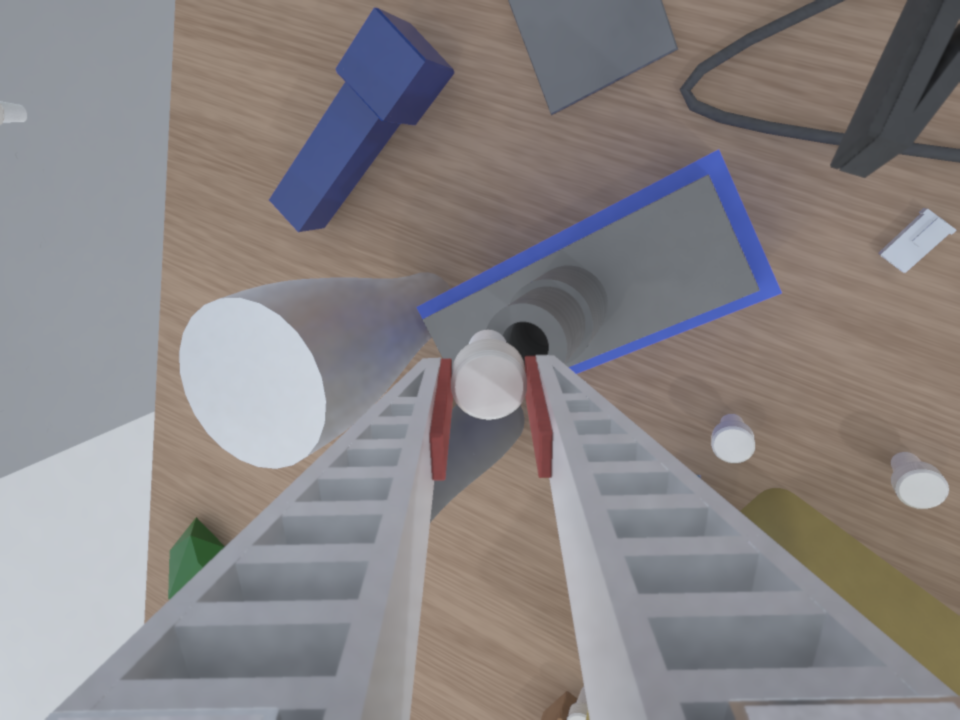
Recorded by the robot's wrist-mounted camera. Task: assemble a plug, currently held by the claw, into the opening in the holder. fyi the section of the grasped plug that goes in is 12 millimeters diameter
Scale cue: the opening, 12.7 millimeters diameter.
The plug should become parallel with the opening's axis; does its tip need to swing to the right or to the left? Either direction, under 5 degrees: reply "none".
right
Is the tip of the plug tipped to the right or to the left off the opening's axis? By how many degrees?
21 degrees left
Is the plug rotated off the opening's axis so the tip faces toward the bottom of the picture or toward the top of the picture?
up
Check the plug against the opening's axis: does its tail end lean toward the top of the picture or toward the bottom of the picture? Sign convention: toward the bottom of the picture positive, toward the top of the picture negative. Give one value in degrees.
4
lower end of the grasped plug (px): (487, 347)
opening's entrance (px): (524, 345)
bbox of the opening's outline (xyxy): [501, 321, 548, 369]
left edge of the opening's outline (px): (501, 343)
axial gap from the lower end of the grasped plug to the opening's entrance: 3.3 mm
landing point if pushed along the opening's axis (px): (492, 344)
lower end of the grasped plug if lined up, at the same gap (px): (520, 349)
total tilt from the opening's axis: 21 degrees
